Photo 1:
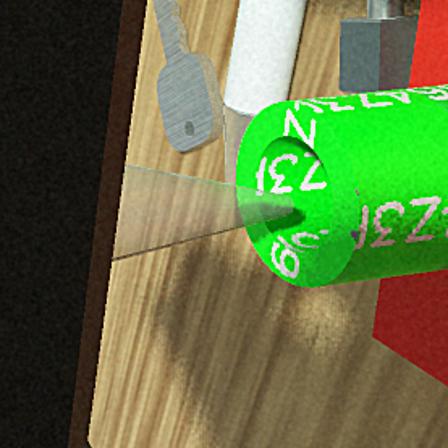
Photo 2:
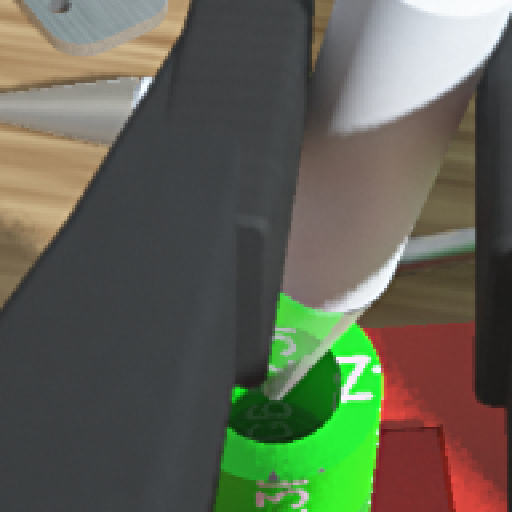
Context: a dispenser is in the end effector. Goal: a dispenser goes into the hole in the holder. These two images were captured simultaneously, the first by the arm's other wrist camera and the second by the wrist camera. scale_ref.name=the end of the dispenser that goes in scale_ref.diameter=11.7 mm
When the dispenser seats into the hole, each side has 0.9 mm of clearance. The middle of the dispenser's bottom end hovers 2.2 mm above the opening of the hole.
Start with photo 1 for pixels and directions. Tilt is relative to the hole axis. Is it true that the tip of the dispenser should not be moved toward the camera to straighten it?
No
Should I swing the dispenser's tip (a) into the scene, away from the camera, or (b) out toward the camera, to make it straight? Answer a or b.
b
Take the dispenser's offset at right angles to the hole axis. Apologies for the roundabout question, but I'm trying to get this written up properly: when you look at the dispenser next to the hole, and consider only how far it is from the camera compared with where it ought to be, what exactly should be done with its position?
Move it farther from the camera
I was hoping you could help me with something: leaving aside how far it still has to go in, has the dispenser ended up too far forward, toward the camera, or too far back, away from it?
forward
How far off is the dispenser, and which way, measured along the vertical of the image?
1.2 mm toward the bottom
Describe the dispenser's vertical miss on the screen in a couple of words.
Too far down
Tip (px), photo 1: x=285, y=205
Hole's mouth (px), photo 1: x=292, y=194
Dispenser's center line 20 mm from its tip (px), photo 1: x=137, y=210
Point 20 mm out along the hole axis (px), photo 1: x=130, y=213
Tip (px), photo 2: x=274, y=388
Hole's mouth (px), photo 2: x=276, y=383
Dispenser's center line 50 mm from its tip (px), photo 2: x=382, y=107
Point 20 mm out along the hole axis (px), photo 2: x=280, y=263
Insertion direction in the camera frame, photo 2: [-0.07, 0.75, 0.66]
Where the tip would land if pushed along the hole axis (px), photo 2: x=273, y=400
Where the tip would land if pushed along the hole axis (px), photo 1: x=303, y=203
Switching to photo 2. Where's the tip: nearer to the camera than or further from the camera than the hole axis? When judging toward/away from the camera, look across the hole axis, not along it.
Nearer
